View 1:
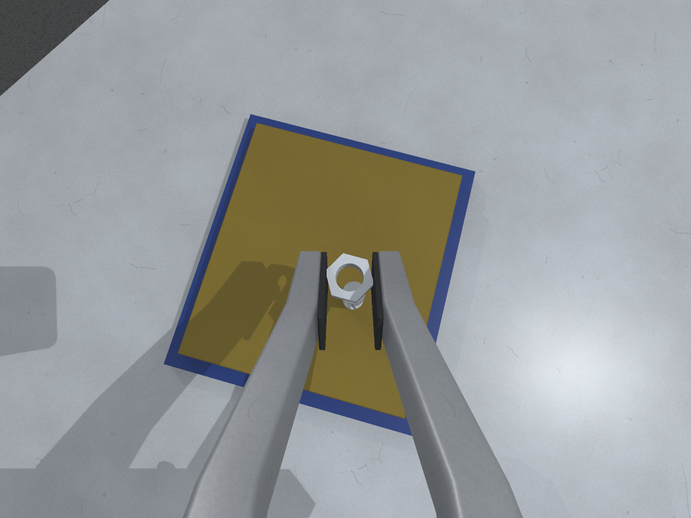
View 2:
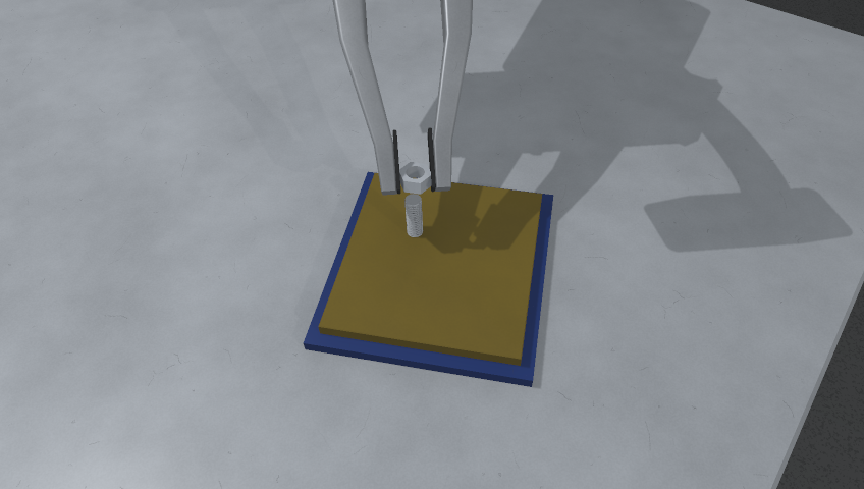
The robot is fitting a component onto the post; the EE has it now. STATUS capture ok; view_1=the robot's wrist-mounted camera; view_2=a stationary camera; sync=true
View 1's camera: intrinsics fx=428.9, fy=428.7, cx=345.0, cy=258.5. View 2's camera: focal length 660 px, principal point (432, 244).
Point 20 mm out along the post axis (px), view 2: (411, 167)
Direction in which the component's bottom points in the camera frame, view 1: [0.02, 0.17, 0.99]
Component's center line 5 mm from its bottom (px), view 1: (349, 278)
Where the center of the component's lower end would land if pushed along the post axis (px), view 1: (349, 285)
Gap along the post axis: 12.3 mm
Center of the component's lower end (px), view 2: (415, 183)
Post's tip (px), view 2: (413, 199)
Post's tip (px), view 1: (353, 292)

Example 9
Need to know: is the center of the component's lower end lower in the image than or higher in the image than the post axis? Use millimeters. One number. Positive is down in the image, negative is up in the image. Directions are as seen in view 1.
-2.5

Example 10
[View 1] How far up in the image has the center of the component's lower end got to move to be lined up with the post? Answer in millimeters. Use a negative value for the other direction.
-2.5
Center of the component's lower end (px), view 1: (349, 280)
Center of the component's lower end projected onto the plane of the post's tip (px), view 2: (416, 203)

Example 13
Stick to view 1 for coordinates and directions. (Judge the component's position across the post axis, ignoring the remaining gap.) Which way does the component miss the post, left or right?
left
